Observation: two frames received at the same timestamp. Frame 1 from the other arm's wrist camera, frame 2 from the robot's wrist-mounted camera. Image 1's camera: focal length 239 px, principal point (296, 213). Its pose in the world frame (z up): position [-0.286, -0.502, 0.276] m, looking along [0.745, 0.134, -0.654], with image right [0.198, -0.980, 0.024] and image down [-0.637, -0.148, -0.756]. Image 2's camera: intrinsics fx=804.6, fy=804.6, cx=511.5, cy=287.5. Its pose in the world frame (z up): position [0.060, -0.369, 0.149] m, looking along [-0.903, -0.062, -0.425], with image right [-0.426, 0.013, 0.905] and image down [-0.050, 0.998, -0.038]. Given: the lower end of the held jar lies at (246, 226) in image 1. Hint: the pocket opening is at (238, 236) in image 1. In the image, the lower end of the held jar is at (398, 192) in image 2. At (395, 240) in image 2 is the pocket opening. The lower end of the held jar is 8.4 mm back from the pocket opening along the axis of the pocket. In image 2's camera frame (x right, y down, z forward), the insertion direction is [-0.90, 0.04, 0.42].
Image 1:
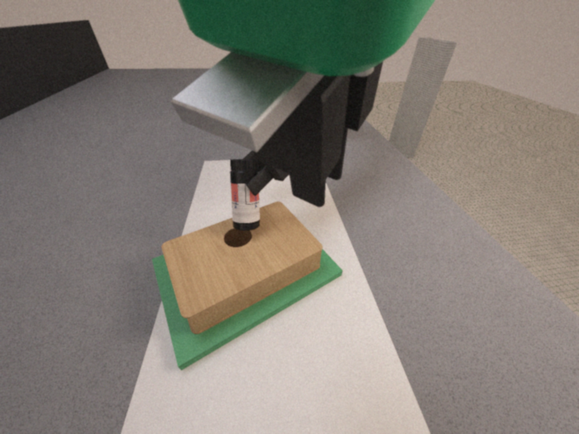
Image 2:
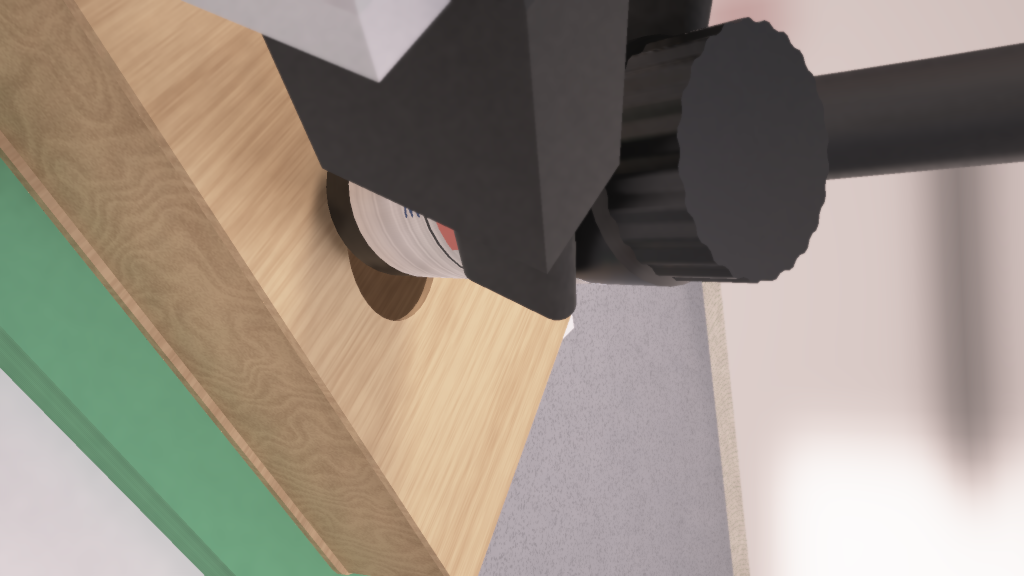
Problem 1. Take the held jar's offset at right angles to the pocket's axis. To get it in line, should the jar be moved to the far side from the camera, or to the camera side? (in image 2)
To the far side from the camera, 10.1 mm.

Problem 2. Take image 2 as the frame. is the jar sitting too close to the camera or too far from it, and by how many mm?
too close to the camera, 10.1 mm

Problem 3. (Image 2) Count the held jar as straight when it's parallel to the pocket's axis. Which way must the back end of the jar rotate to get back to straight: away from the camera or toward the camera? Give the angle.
Away from the camera, 26°

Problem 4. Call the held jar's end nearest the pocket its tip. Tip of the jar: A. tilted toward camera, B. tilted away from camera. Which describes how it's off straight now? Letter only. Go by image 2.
B

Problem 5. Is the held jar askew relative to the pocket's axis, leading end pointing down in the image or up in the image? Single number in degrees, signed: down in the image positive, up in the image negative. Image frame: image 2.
-1

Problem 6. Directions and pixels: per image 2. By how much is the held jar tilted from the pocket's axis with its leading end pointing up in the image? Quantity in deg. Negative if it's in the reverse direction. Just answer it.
+1

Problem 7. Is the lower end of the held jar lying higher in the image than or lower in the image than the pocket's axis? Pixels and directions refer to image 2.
Higher
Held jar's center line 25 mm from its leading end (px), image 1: (245, 208)
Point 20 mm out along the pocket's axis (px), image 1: (235, 225)
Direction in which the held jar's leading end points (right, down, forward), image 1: [-0.02, 0.96, 0.26]
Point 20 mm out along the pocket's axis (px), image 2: (474, 234)
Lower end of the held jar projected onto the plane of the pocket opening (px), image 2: (364, 195)
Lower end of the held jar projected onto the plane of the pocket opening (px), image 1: (247, 231)
